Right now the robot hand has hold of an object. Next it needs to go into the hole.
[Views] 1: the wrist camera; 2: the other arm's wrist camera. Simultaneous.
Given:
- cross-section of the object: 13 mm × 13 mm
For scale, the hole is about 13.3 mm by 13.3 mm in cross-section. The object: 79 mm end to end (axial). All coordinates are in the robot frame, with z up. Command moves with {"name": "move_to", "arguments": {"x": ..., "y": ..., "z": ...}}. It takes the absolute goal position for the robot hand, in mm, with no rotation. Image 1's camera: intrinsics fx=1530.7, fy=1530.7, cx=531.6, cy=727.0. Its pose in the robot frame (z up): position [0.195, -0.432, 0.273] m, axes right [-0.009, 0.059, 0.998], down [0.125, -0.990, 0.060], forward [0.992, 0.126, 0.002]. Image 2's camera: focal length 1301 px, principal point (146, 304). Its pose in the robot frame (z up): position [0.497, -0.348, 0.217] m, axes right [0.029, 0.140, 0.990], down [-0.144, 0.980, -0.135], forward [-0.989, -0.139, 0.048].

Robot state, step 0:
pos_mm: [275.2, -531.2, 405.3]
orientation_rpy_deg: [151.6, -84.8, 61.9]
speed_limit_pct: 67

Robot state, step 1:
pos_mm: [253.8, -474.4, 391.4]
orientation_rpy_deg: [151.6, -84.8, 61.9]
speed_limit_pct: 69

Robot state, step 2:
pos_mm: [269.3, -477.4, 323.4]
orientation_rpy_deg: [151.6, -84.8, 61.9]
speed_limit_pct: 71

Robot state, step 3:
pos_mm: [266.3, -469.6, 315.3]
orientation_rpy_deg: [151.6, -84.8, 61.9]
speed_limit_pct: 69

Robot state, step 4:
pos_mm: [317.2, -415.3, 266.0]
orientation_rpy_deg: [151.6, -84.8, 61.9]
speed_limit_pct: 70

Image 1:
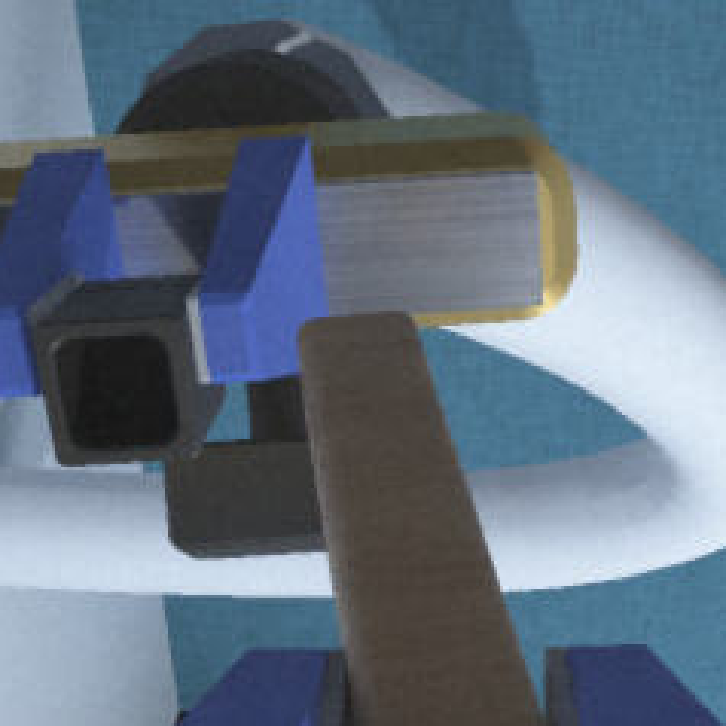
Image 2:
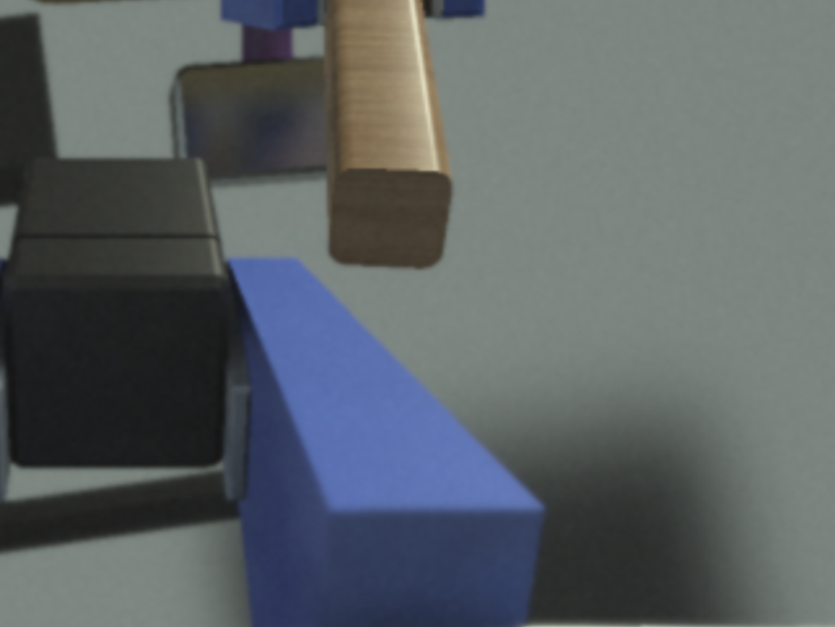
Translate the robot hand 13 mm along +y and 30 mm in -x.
{"name": "move_to", "arguments": {"x": 287.2, "y": -402.3, "z": 266.0}}

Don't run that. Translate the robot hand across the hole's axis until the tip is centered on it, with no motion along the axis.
{"name": "move_to", "arguments": {"x": 319.6, "y": -423.2, "z": 236.2}}

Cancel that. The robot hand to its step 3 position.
{"name": "move_to", "arguments": {"x": 266.3, "y": -469.6, "z": 315.3}}

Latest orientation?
[151.6, -84.8, 61.9]
